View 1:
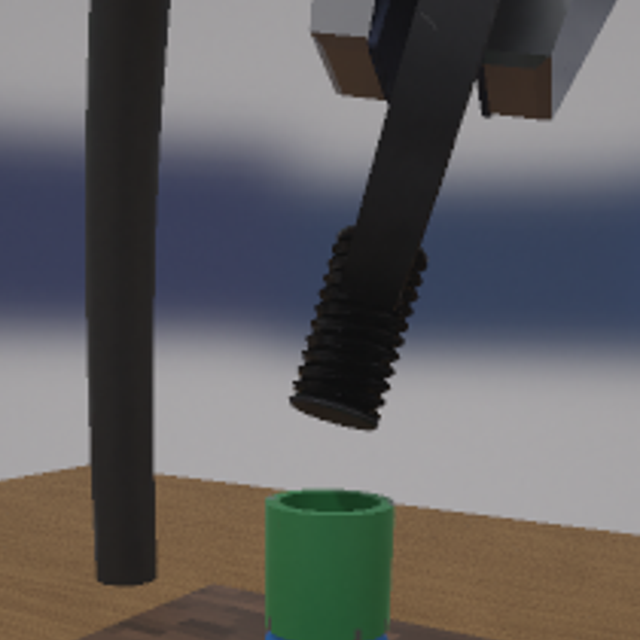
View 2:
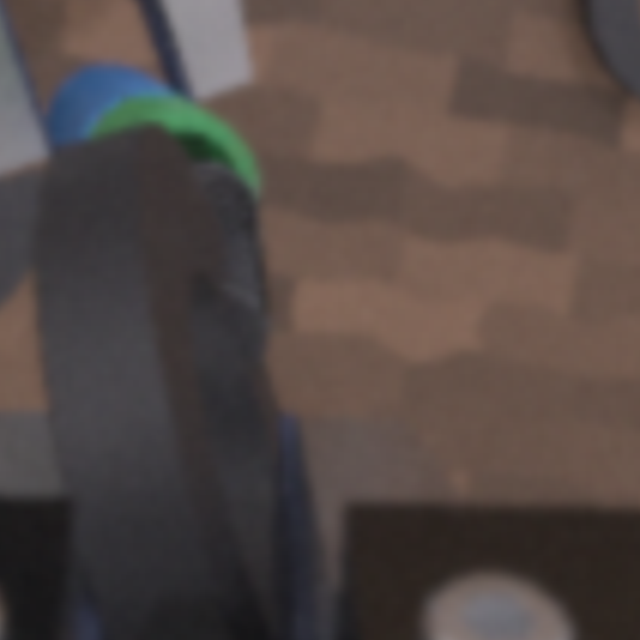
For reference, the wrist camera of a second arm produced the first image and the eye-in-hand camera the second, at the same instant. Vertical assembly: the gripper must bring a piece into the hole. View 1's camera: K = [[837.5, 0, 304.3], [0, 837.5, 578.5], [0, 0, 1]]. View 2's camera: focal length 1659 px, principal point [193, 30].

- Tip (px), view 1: [332, 416]
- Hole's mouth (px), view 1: [329, 501]
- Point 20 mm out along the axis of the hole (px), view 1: [335, 301]
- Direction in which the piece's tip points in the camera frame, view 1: [-0.28, 0.96, 0.04]
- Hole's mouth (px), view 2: [178, 192]
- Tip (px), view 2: [197, 213]
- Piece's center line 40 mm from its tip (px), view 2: [200, 560]
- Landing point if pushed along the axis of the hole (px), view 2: [178, 194]
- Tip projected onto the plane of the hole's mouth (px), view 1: [330, 500]
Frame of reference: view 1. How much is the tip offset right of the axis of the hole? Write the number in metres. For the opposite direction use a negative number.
0.000
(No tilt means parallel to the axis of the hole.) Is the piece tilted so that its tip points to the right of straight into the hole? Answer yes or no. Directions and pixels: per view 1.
no
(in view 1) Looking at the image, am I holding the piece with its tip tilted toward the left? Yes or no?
Yes
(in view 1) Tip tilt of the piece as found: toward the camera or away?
As found, the tip is tilted 14.8° toward the camera.
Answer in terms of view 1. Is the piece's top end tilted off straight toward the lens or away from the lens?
Away from the lens, 14.8 degrees.
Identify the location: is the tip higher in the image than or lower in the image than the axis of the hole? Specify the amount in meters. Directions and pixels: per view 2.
0.000 m
